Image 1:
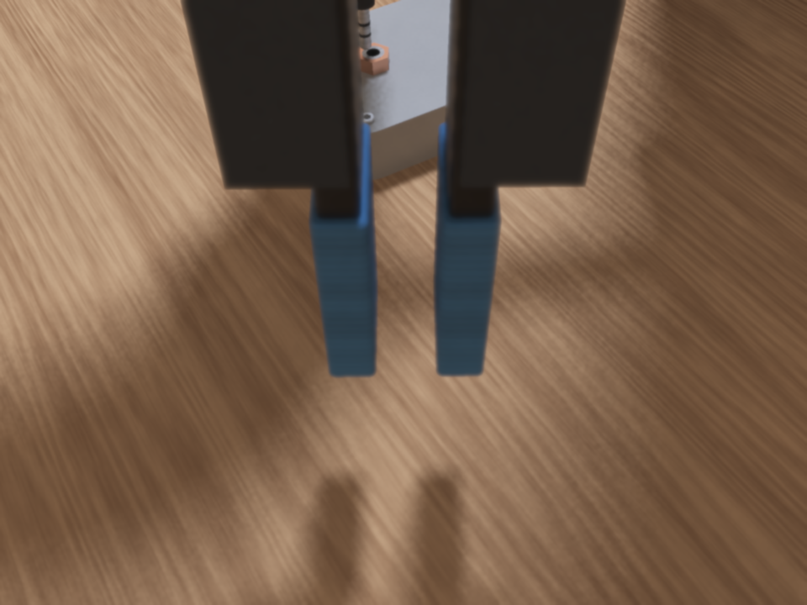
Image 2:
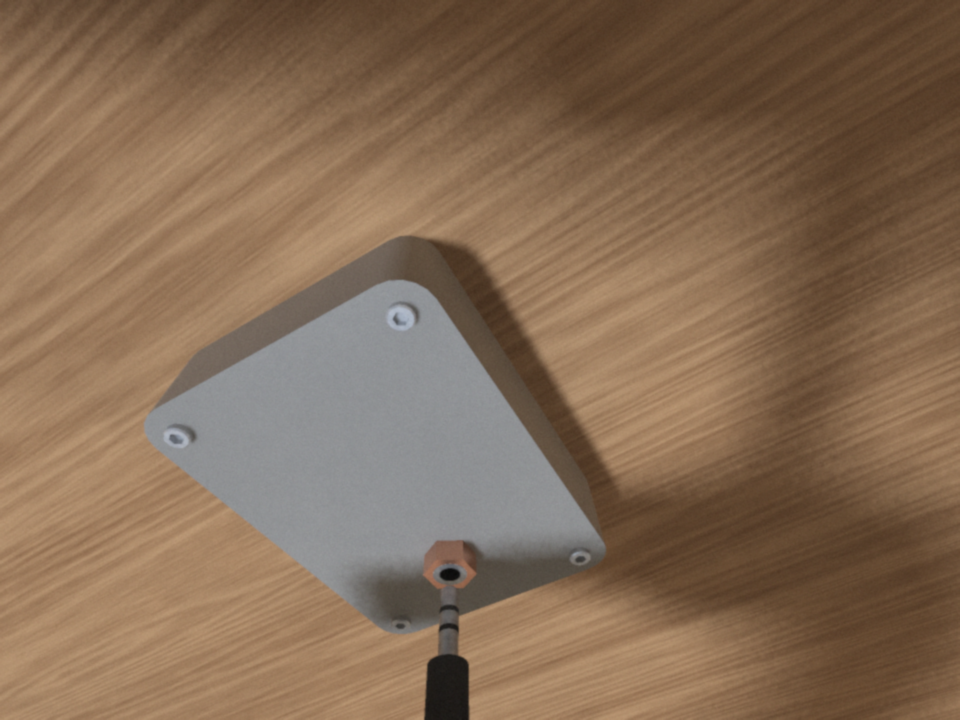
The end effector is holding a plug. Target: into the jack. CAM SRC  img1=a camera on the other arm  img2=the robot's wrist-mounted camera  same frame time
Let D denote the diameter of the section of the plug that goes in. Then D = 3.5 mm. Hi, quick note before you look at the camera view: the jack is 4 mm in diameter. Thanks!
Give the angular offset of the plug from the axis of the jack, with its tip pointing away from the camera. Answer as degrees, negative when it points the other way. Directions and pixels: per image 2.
1
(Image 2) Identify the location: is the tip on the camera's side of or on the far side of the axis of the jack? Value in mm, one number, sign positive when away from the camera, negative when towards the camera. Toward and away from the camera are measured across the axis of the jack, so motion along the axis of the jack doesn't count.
2.0
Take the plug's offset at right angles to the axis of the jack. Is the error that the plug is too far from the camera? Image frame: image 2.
Yes
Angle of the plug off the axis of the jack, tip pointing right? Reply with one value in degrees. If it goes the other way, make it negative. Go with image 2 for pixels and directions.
1
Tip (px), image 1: (365, 47)
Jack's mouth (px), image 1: (373, 52)
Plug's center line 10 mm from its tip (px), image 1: (363, 16)
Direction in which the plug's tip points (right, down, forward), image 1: [0.03, 0.65, 0.76]
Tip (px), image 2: (449, 589)
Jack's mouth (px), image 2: (449, 574)
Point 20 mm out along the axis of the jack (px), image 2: (448, 687)
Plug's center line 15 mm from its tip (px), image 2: (447, 671)
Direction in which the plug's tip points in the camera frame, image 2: [-0.03, -0.54, 0.84]
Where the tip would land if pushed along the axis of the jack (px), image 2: (449, 581)
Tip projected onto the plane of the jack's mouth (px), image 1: (366, 52)
